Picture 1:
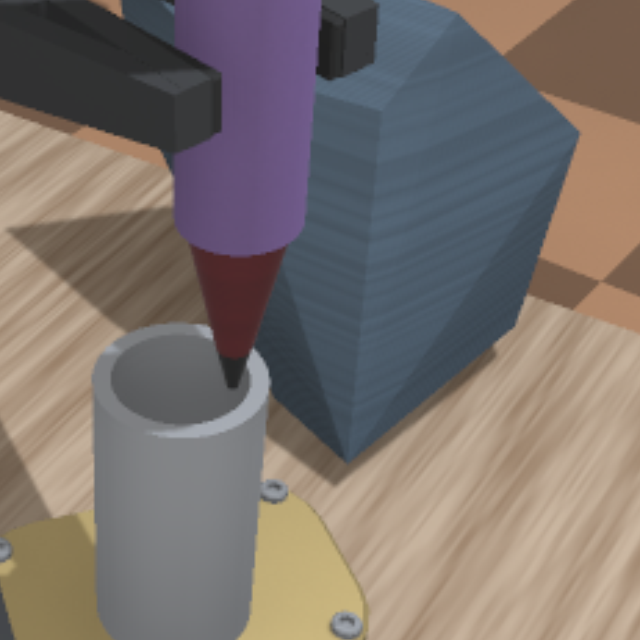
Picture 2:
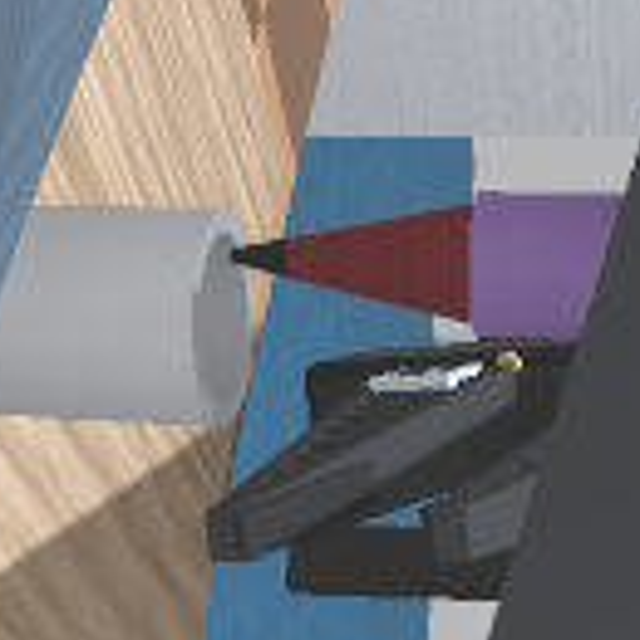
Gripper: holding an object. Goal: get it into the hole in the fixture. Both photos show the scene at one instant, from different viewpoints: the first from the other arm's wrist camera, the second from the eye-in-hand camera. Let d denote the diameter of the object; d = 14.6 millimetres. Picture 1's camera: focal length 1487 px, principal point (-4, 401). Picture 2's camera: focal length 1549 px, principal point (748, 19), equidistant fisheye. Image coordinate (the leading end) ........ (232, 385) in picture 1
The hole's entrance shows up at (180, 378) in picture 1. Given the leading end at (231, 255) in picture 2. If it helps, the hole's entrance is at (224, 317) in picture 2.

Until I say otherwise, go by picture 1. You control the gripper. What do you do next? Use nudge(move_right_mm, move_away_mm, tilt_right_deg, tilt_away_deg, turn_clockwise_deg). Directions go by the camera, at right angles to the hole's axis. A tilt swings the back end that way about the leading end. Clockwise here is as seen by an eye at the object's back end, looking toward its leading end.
nudge(-6.5, 1.2, 1, 1, 0)
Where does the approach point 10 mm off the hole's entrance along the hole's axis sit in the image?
(182, 314)
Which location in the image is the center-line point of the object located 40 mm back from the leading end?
(243, 102)
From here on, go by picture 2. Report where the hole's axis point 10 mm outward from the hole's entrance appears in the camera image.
(320, 320)
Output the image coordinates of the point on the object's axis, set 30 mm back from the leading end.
(524, 264)
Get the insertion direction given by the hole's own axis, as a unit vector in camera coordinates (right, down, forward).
[-1.00, 0.00, -0.05]
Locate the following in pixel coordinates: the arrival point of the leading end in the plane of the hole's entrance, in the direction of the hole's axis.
(229, 255)
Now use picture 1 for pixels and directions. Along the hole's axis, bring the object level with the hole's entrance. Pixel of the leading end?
(232, 386)
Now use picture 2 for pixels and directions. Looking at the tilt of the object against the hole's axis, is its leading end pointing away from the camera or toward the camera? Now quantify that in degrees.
Toward, 0.7°
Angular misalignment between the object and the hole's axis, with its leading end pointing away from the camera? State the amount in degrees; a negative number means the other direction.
-0.7
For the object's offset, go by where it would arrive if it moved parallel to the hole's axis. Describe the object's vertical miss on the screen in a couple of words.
Too far up
